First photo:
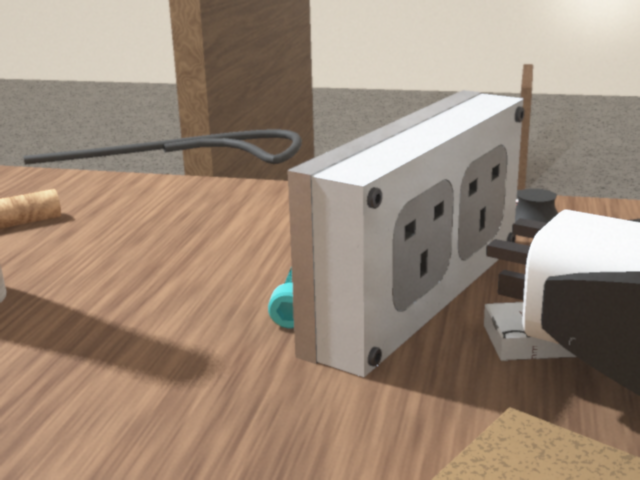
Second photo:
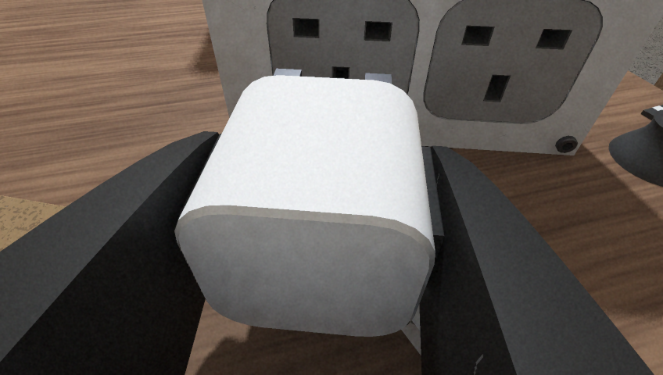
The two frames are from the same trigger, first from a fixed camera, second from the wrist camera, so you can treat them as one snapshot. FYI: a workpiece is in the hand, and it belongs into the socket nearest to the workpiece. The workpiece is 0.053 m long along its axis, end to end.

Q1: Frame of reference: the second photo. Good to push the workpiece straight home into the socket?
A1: Yes. It's lined up and straight, so guide it straight in.
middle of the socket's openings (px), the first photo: (424, 244)
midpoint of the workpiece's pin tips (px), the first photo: (501, 261)
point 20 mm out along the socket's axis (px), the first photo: (475, 256)
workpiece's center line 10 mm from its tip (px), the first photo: (529, 268)
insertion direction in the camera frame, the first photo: [-0.83, -0.20, 0.52]
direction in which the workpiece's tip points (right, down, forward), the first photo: [-0.83, -0.19, 0.52]
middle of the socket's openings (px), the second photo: (341, 59)
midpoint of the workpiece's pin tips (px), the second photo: (332, 110)
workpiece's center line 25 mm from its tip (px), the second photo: (322, 173)
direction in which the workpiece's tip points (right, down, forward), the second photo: [0.09, -0.71, 0.70]
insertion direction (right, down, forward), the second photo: [0.09, -0.71, 0.70]
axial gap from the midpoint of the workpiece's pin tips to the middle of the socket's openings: 29.4 mm
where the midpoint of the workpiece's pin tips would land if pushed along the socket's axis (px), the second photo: (341, 59)
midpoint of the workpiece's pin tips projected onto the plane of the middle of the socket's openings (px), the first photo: (424, 244)
